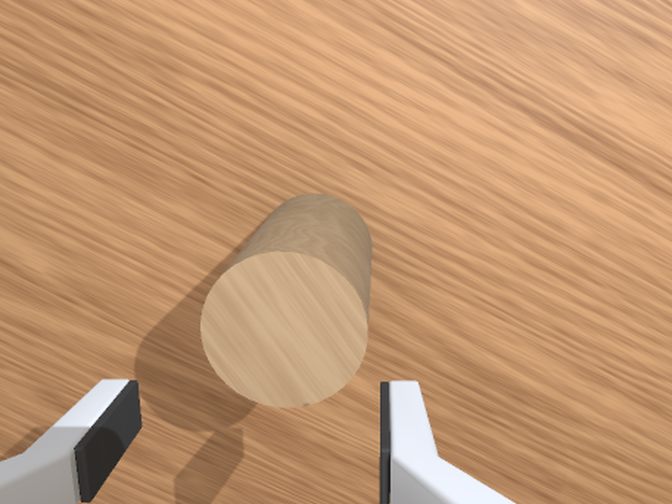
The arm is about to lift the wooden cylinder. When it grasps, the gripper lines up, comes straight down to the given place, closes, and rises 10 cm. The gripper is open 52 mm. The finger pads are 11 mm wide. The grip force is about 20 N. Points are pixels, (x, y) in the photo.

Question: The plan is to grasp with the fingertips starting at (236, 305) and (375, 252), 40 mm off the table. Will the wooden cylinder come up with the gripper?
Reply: Yes.
